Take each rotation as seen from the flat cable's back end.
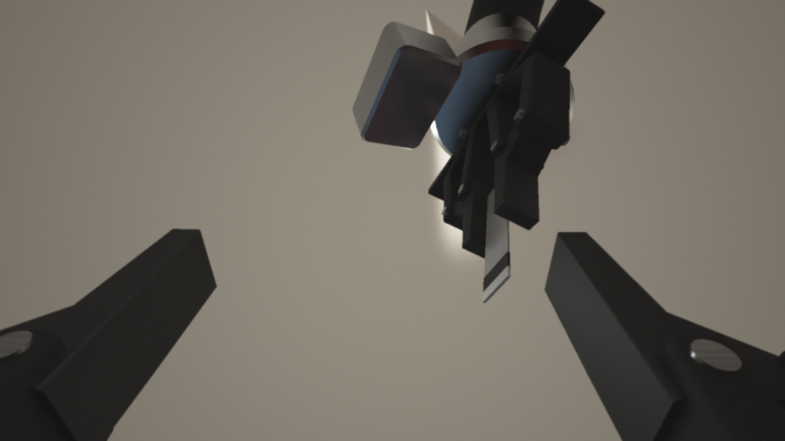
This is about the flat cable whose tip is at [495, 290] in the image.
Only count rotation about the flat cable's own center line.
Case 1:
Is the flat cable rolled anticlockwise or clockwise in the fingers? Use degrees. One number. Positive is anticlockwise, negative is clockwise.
-5

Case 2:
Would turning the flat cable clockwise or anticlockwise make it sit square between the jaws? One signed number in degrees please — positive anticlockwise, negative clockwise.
5
